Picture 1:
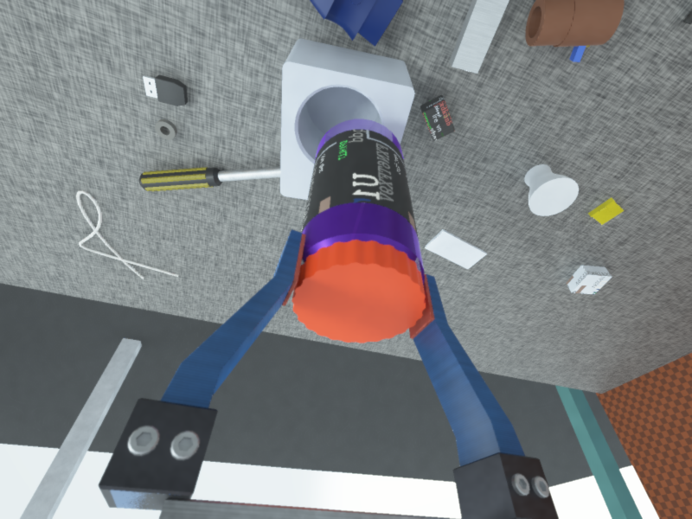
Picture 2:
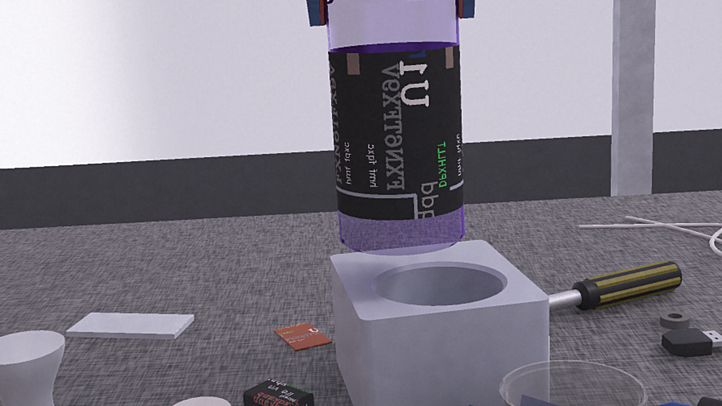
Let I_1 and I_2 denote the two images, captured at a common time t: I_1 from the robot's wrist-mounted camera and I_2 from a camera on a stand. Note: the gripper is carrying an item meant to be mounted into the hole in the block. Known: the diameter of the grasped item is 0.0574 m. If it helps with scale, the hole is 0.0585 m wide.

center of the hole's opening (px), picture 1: (340, 133)
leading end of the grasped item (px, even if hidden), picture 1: (359, 160)
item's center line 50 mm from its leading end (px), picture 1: (359, 205)
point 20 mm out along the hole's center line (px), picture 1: (338, 146)
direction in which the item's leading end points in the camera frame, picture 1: [0.00, -0.71, 0.70]
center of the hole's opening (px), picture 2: (439, 282)
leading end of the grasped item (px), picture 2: (402, 238)
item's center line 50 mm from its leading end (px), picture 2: (397, 130)
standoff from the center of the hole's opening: 20.6 mm
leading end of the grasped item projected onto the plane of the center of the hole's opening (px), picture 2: (404, 280)
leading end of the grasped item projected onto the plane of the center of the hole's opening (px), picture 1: (359, 146)

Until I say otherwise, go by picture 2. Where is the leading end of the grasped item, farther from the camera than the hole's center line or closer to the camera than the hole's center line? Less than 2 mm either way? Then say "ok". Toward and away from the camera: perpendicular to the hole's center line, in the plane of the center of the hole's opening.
farther

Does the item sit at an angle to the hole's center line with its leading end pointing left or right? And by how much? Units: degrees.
0.0°

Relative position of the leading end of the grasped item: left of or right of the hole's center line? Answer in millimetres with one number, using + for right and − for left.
-16.1

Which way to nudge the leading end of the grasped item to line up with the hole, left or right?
right
